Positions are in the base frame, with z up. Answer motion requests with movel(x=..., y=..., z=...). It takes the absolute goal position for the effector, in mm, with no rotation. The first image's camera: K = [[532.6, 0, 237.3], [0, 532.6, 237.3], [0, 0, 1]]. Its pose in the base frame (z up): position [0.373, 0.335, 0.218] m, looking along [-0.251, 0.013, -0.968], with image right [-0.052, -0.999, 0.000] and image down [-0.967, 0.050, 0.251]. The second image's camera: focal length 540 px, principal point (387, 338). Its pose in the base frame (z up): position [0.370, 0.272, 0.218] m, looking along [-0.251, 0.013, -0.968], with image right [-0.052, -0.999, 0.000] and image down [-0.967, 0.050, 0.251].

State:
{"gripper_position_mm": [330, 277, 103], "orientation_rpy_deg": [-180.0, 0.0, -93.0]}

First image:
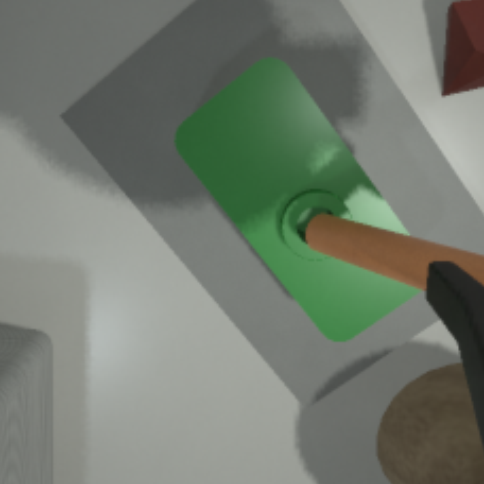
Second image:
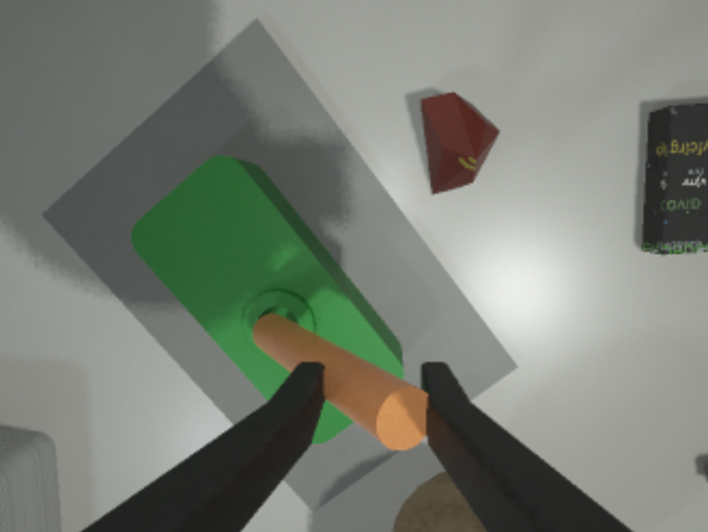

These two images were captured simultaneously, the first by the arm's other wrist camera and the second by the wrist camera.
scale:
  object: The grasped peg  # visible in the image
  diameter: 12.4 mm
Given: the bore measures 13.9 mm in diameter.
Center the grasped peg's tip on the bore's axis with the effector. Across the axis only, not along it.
movel(x=330, y=277, z=103)
